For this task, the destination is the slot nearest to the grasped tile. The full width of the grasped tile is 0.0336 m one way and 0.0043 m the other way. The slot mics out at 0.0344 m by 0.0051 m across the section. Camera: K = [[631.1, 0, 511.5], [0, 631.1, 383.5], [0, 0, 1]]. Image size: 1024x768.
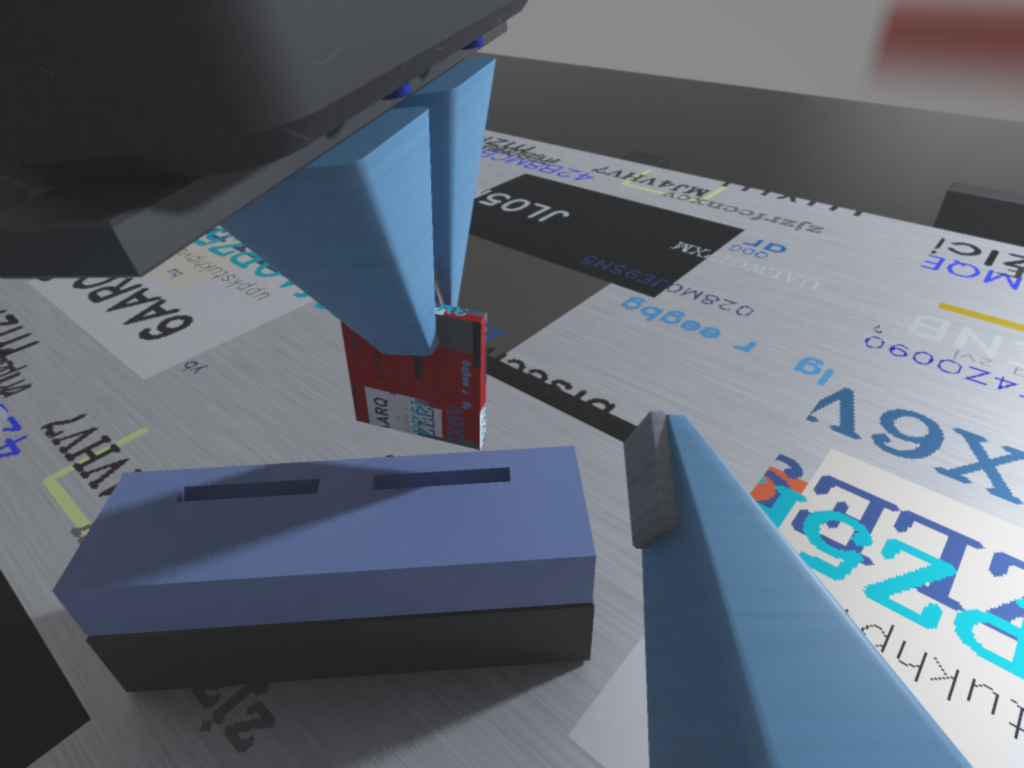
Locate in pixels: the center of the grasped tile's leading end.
[420, 430]
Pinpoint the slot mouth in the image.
[441, 478]
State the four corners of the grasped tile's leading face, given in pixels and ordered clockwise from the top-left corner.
[363, 410], [485, 439], [479, 450], [356, 421]
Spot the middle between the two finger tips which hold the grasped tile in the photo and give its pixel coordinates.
[420, 337]
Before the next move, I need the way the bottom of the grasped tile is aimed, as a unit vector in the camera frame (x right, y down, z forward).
[-0.04, 0.77, 0.64]
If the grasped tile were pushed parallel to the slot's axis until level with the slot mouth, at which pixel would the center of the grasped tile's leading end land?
[423, 452]
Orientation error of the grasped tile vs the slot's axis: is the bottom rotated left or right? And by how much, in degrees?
Left, 3°
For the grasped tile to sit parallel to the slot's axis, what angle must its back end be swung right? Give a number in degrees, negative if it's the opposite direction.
-3
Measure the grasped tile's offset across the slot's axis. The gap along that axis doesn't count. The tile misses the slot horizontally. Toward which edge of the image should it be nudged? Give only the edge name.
right
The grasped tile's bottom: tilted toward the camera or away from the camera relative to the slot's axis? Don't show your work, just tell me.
Away
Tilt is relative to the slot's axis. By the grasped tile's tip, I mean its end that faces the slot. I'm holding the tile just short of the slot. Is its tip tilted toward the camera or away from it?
Away from the camera.
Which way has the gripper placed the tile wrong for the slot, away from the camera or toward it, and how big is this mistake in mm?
Away from the camera, 11 mm.
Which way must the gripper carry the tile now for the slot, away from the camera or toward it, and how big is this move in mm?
Toward the camera, 11 mm.
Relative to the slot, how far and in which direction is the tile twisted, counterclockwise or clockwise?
It's twisted 19° clockwise.
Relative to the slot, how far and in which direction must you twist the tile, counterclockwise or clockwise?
Twist it 19° counterclockwise.
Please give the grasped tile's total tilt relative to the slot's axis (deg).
5°
